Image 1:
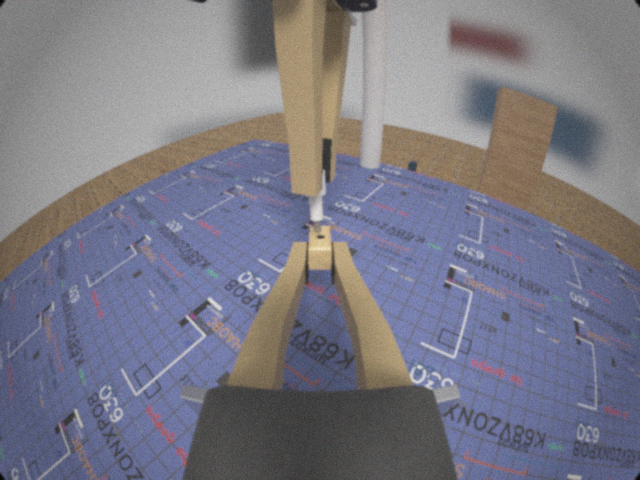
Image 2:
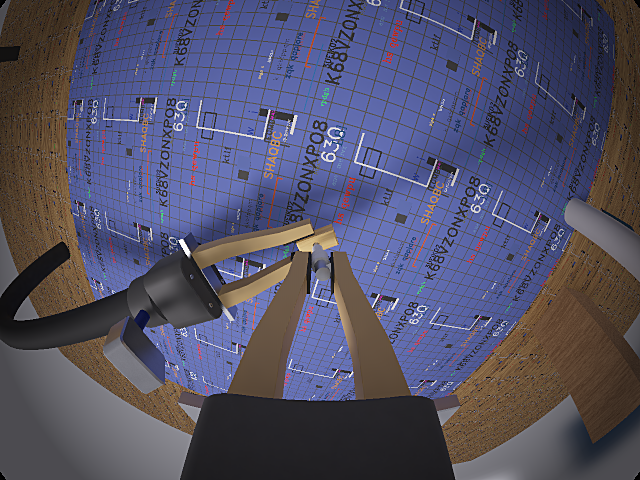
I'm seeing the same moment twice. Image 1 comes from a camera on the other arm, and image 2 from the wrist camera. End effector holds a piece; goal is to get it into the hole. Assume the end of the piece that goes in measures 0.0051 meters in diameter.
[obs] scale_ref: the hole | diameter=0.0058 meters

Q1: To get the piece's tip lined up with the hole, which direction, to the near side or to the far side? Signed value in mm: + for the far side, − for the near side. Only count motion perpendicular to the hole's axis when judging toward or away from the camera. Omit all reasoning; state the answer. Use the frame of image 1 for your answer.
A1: -0.8
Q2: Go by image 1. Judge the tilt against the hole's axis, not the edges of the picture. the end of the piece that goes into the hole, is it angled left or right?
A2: right
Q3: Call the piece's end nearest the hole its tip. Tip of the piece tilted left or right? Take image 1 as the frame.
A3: Right
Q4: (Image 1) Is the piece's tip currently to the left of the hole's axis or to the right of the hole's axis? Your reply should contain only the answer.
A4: left
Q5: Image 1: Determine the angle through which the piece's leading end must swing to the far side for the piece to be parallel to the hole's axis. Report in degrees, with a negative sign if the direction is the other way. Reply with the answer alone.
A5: 3
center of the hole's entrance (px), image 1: (320, 236)
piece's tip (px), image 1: (317, 231)
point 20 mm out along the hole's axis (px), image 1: (320, 209)
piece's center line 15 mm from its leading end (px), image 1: (316, 209)
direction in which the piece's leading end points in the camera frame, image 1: [0.06, 0.90, 0.43]
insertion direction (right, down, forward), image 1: [0.00, 0.88, 0.48]
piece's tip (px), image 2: (316, 245)
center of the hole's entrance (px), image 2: (316, 245)
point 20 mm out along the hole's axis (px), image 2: (317, 256)
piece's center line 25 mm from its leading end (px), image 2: (319, 257)
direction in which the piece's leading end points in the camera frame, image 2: [-0.09, -0.33, 0.94]
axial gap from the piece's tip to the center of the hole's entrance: 3.9 mm
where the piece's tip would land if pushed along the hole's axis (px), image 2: (316, 243)
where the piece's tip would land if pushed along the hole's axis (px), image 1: (317, 236)
